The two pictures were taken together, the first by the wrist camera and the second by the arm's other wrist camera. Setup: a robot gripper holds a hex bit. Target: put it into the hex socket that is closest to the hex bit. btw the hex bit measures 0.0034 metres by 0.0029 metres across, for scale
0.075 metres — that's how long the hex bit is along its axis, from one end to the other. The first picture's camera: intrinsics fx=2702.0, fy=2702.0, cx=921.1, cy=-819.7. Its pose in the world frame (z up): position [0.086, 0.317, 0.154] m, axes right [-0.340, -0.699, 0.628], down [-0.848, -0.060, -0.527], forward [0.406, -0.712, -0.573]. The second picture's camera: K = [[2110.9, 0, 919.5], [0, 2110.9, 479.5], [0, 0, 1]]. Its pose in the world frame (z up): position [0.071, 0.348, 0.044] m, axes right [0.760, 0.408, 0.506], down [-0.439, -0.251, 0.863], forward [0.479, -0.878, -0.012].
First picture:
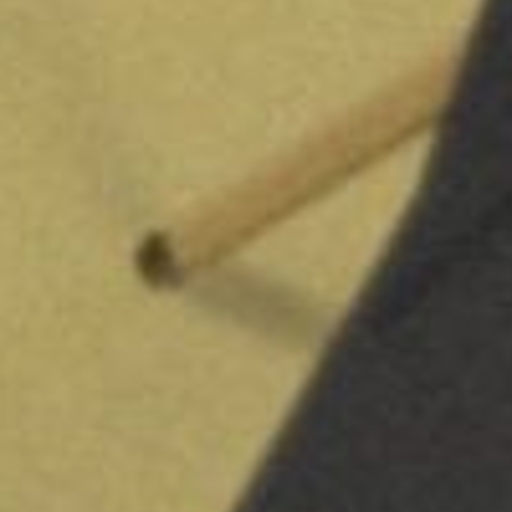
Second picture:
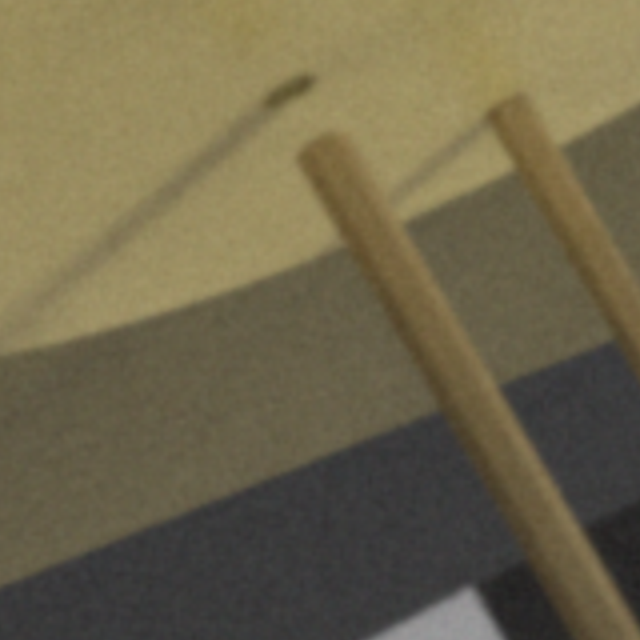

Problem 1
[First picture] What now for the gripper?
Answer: It's lined up and straight, so slide it straight in.

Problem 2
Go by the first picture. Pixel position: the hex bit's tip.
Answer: [191, 243]

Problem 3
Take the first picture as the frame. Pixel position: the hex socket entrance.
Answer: [164, 261]

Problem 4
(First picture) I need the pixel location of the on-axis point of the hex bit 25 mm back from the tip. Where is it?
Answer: [422, 96]

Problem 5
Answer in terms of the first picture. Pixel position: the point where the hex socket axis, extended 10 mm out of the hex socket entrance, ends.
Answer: [249, 207]

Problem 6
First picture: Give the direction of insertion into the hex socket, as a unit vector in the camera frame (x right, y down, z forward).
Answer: [-0.63, 0.53, 0.57]

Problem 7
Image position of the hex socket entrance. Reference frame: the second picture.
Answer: [289, 91]

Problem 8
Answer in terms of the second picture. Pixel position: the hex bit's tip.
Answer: [320, 143]

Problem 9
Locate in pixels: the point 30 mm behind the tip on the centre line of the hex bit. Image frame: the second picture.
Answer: [584, 596]

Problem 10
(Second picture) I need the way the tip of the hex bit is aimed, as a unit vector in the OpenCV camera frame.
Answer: [-0.51, -0.86, 0.01]

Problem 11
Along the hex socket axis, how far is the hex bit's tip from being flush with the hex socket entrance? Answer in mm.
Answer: 3.5 mm

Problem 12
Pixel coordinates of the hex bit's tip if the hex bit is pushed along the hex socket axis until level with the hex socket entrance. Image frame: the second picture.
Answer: [289, 90]

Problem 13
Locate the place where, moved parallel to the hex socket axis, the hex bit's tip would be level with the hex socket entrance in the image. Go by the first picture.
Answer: [161, 262]

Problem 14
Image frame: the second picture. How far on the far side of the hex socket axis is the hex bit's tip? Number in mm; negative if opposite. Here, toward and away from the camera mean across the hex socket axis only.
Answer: -0.2
